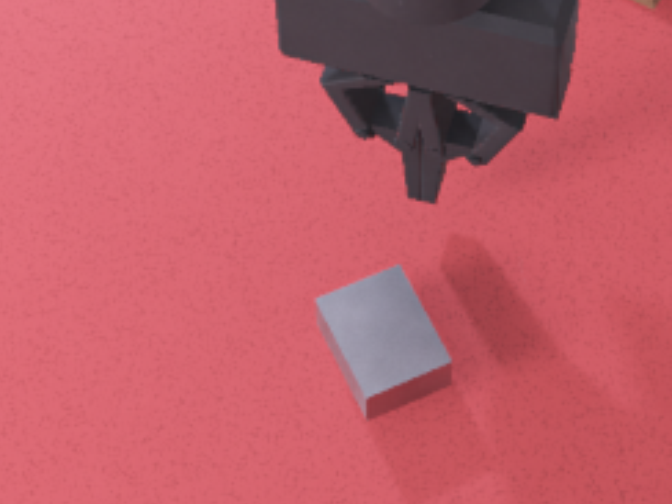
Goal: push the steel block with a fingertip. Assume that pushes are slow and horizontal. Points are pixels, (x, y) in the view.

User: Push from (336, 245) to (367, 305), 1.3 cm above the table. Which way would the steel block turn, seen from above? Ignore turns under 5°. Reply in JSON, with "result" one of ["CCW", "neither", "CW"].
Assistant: {"result": "neither"}
